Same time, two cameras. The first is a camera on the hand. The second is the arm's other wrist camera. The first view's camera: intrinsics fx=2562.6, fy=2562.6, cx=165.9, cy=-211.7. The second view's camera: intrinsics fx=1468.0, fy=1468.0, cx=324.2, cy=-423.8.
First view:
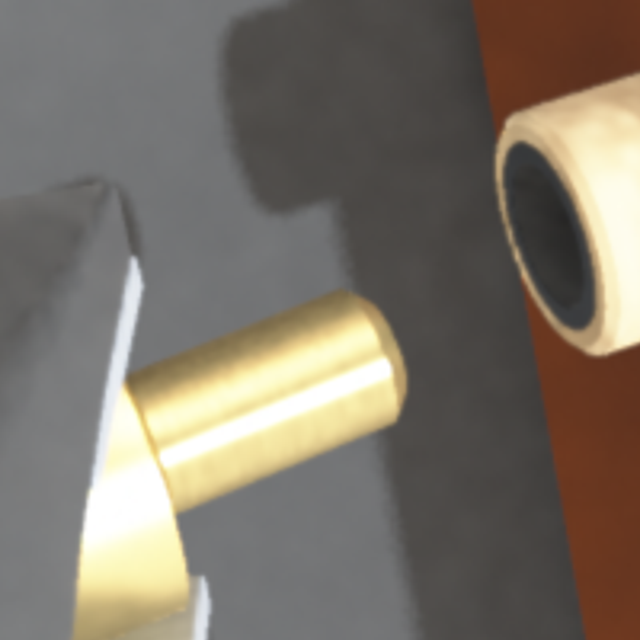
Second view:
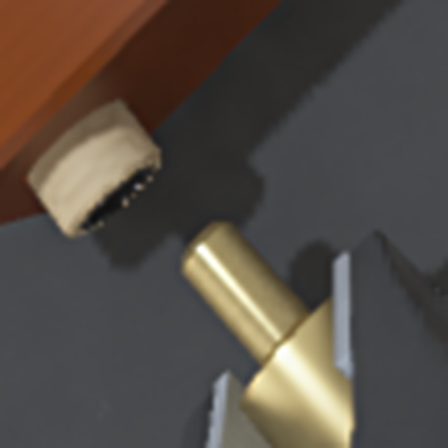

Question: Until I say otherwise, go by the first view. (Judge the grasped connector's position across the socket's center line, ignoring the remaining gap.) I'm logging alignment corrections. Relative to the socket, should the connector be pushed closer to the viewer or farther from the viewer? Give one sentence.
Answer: It should be pushed closer to the viewer.
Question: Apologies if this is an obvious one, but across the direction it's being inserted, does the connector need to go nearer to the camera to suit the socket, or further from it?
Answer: nearer
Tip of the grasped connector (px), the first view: (384,347)
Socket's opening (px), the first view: (548,235)
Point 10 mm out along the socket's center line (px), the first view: (313,313)
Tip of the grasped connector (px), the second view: (200,239)
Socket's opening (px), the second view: (117,197)
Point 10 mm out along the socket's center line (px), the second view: (191,297)
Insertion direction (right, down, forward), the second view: [-0.66, -0.65, 0.39]
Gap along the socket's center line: 0.7 cm
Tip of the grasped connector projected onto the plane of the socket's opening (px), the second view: (148,170)
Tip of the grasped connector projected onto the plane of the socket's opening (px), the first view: (545,293)
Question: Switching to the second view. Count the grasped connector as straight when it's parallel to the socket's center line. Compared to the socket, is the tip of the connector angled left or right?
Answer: Left.
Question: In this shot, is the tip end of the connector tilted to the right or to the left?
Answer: It's tilted to the left.
